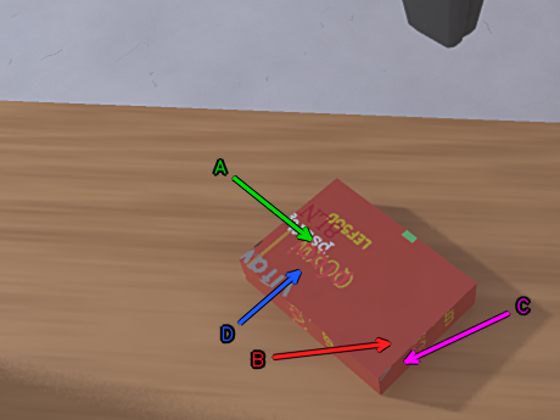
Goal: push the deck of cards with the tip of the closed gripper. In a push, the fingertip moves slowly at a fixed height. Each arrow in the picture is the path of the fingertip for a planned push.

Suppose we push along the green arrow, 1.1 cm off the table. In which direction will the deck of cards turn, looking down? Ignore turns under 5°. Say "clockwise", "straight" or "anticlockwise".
straight
